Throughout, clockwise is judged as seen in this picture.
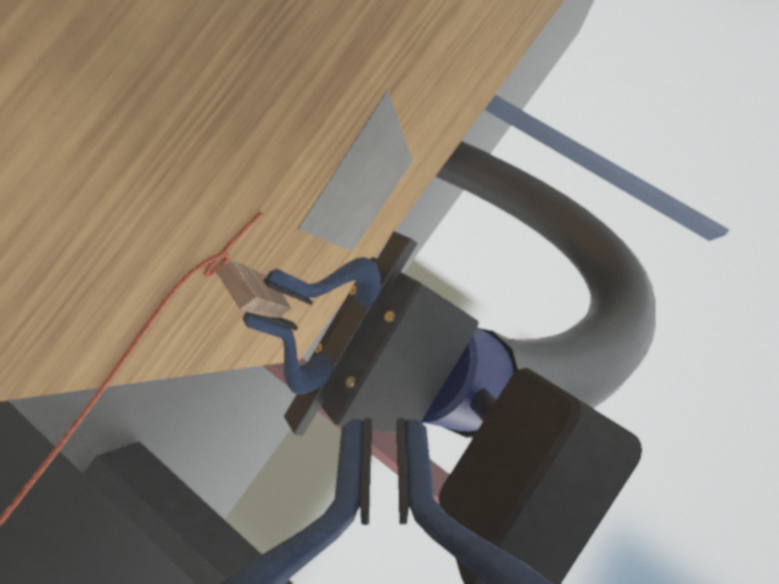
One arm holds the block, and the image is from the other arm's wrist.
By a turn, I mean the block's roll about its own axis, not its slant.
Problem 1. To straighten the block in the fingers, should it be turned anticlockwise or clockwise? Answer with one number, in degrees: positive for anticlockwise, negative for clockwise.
21
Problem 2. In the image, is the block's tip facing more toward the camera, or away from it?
Toward
